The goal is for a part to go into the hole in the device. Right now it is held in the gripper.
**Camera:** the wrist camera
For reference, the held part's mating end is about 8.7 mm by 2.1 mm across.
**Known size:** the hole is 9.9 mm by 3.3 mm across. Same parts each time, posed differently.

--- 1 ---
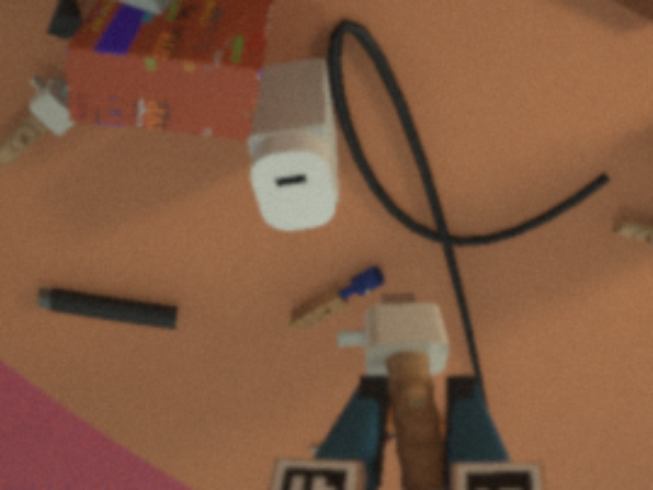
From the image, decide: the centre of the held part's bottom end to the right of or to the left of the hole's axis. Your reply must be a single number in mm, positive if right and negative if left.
29.0
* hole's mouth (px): (290, 180)

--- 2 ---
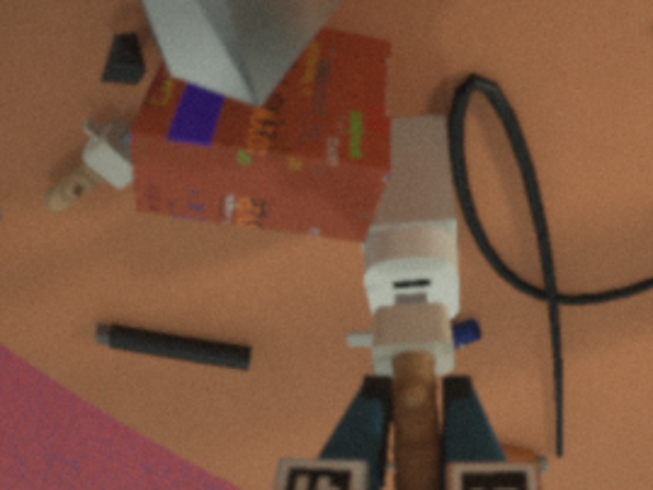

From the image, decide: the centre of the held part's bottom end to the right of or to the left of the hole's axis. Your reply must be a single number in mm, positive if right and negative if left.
-0.4
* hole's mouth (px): (411, 283)

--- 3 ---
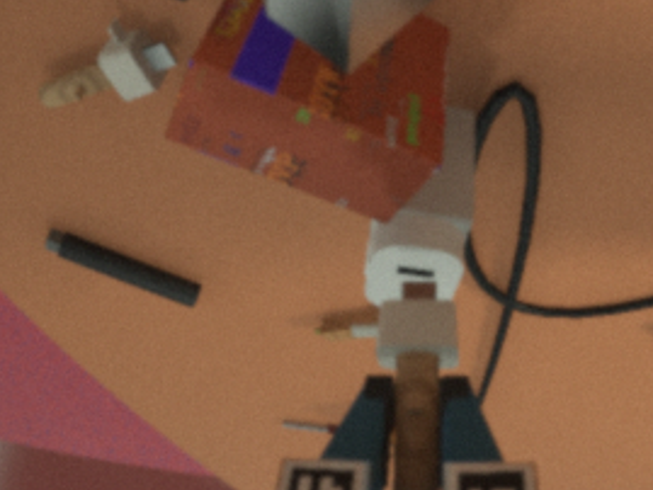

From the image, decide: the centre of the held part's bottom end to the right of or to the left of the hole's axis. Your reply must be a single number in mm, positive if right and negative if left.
1.3
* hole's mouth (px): (415, 272)

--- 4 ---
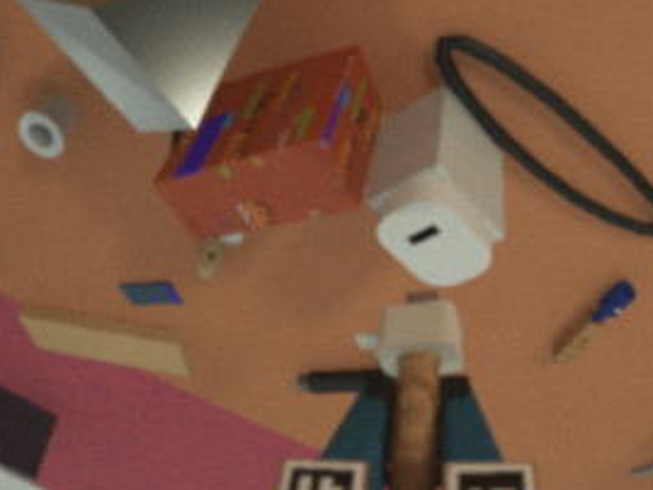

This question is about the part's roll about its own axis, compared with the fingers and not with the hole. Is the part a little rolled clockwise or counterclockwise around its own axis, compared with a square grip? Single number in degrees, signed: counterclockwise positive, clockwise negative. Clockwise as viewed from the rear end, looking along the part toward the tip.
11

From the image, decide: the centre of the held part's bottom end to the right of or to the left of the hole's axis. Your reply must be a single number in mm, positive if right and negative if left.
1.5
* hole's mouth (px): (423, 235)

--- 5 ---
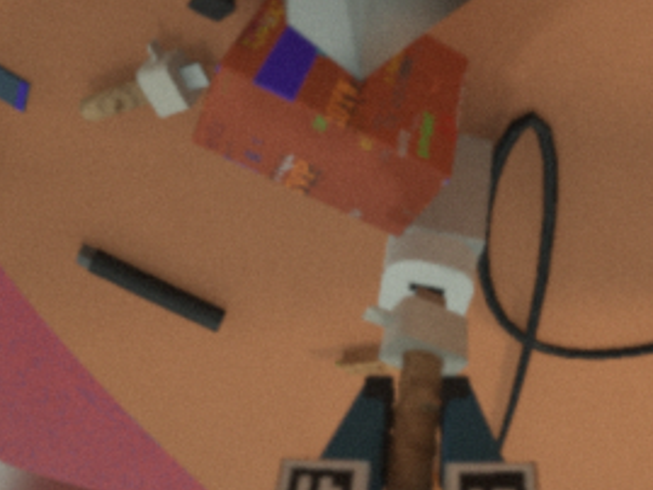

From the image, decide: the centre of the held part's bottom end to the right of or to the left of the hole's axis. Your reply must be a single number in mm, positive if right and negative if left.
1.2
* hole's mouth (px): (426, 289)

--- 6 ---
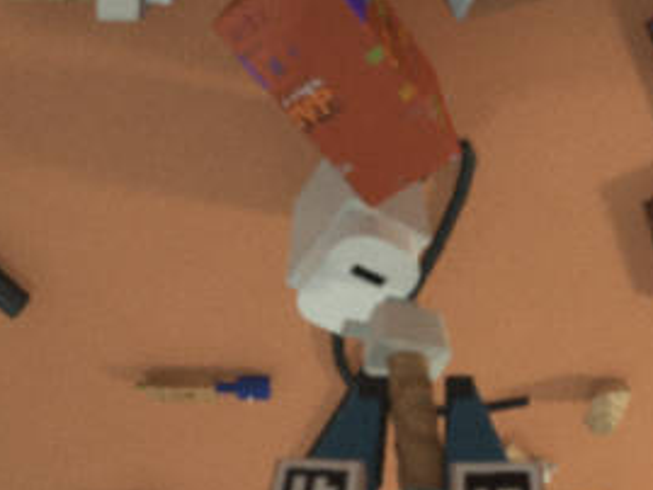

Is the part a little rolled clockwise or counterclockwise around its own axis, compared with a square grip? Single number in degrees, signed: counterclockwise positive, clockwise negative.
-23

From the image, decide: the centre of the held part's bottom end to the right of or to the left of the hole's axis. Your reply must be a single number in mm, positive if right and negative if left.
8.0
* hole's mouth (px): (368, 275)

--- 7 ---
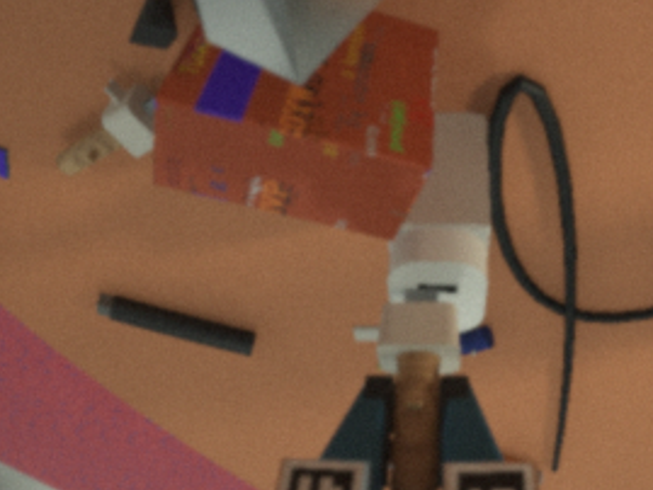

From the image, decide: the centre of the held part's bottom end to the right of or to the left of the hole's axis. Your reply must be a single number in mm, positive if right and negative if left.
-4.1
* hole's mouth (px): (437, 288)

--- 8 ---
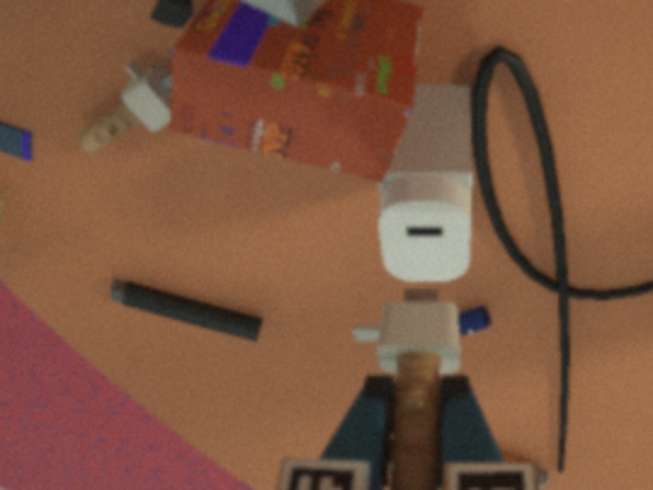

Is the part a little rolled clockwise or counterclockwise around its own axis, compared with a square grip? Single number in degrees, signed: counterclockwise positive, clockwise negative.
0

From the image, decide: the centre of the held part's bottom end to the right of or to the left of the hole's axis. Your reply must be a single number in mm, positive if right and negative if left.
0.0
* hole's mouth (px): (424, 231)
